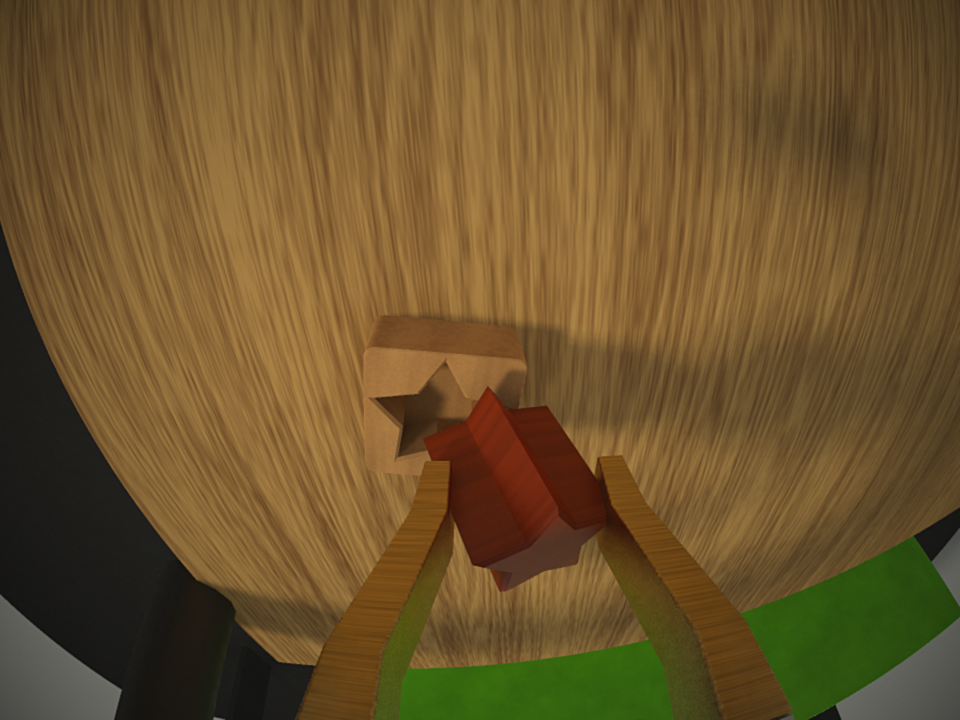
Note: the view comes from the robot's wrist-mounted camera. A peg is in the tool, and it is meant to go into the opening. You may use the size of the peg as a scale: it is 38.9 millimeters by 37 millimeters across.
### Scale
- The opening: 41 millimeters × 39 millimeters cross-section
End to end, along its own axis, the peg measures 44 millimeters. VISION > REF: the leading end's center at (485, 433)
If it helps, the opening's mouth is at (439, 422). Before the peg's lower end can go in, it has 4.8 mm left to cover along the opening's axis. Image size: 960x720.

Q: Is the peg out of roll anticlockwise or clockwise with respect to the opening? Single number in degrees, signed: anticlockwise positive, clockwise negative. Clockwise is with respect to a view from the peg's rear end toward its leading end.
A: 9
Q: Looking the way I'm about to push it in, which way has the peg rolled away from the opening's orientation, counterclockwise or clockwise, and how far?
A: Counterclockwise, 9°.
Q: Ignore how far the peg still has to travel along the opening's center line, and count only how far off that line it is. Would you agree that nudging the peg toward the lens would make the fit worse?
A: No
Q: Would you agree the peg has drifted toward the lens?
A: No
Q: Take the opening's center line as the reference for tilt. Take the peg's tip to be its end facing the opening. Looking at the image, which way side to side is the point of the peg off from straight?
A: Left
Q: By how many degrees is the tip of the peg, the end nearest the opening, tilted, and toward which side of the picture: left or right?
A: 17° to the left
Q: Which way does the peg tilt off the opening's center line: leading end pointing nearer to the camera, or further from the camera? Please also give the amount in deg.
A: 7 degrees nearer
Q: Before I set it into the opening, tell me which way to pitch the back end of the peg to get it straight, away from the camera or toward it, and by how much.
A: Toward the camera by 7°
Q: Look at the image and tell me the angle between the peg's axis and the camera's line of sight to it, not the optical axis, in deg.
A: 51
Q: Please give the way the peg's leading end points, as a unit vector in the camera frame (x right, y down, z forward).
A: [-0.34, -0.58, 0.74]
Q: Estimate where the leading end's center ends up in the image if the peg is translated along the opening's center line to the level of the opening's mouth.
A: (484, 423)
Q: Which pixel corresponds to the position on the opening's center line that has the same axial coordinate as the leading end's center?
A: (439, 432)
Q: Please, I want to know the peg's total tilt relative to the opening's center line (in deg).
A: 18
